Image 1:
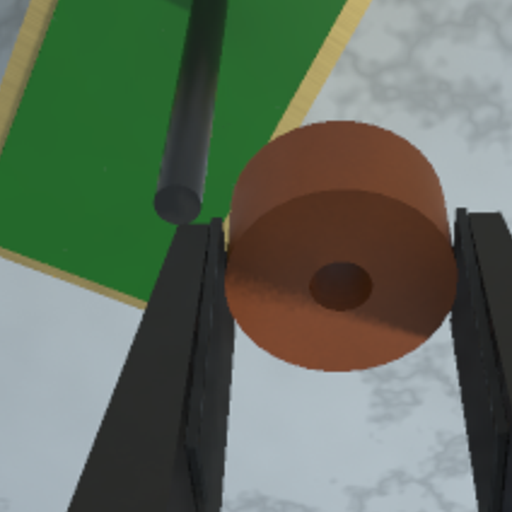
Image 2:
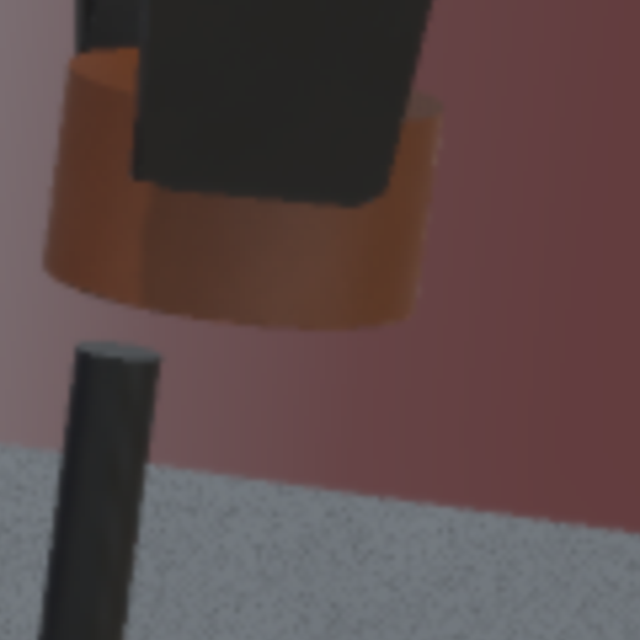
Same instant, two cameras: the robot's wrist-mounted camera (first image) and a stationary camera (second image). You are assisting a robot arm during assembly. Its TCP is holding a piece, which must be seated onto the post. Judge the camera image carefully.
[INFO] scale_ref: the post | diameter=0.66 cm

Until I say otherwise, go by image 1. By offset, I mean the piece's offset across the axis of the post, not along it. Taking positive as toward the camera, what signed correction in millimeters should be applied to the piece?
-6.8 mm
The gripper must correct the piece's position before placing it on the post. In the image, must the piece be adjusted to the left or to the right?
To the left
